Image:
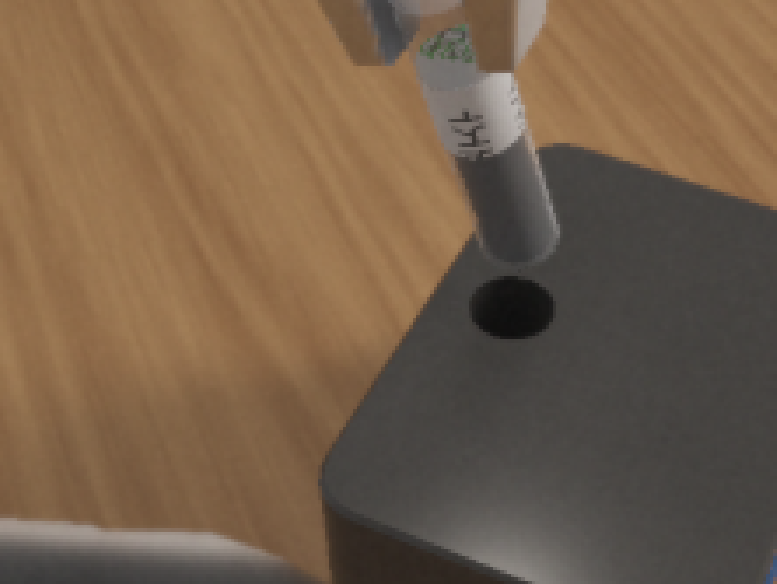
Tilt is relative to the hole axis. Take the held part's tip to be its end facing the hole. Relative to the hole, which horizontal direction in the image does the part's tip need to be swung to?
Left

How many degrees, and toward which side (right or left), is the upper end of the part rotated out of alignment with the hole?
14° to the left

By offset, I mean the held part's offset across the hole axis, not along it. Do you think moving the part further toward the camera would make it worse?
No

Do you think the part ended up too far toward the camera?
No

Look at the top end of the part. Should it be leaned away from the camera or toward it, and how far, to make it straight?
Away from the camera, 8 degrees

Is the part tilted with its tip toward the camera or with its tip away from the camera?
It's tilted 8° with its tip away from the camera.

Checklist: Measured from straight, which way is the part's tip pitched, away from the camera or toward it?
The tip is pitched 8° away from the camera.
